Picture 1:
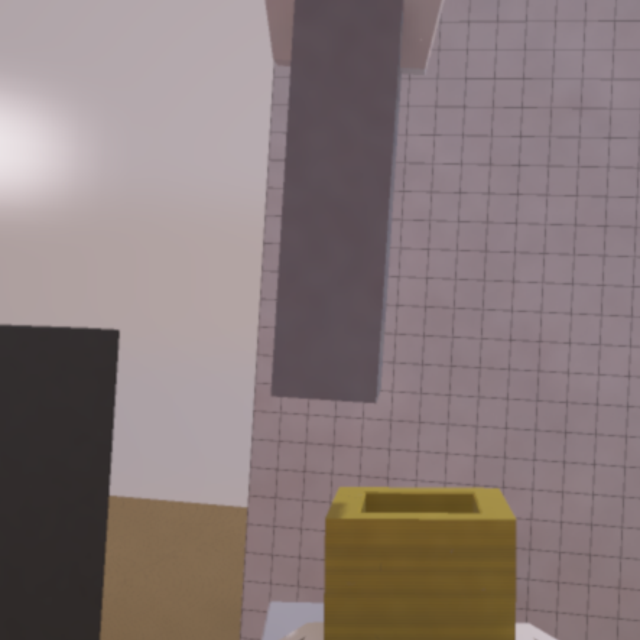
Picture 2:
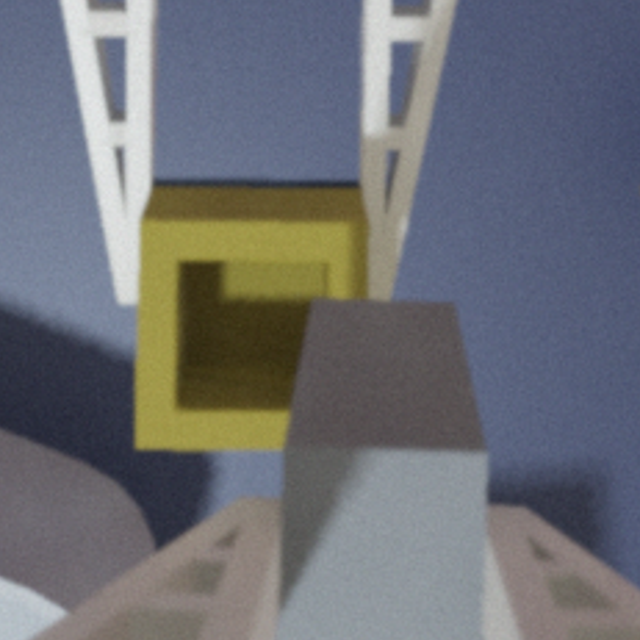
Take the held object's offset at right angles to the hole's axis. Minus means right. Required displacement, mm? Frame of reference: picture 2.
12.7 mm
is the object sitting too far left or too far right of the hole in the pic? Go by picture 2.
too far right
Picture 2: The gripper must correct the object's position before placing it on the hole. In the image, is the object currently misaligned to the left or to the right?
To the right
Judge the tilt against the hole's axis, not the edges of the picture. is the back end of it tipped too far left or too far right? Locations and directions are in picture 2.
left
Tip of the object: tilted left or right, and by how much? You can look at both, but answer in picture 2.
Right by 3°
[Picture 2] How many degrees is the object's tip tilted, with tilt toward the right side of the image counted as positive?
3°
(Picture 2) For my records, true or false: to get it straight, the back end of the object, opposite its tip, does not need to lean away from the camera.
False
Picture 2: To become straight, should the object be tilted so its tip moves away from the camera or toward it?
It should be tilted so its tip moves toward the camera.
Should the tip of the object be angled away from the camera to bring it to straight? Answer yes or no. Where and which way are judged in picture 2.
no
